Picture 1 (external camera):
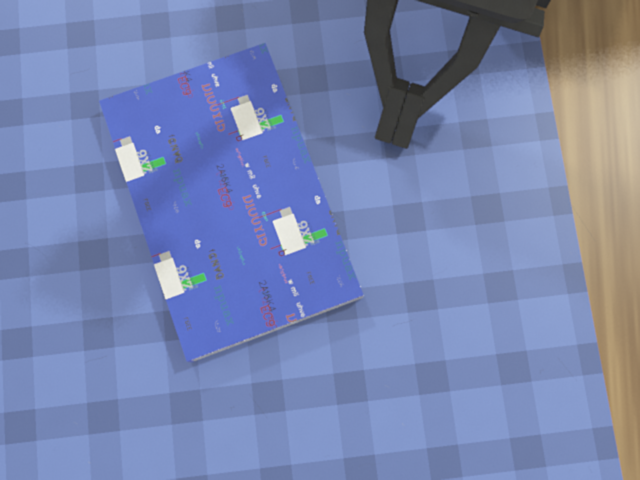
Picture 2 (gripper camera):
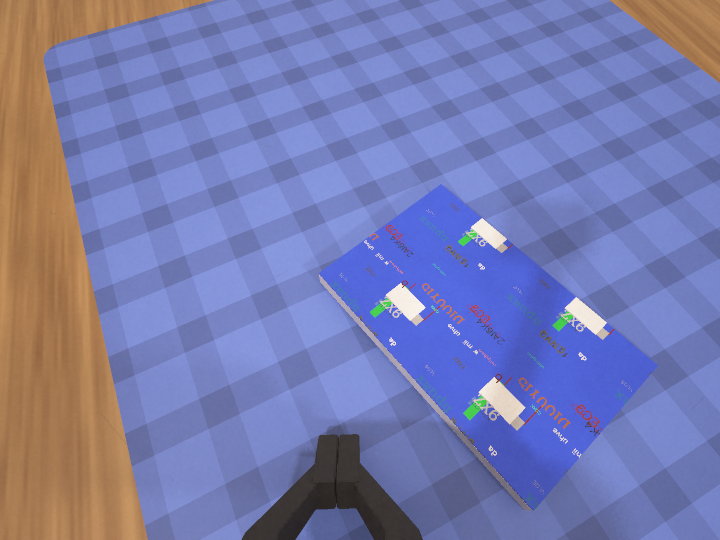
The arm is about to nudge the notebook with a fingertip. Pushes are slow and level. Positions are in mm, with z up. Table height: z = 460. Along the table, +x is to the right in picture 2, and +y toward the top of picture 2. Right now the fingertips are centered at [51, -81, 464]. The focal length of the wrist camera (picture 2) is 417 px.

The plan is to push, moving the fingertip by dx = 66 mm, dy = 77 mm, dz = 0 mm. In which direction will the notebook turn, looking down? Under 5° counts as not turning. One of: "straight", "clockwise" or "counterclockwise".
clockwise
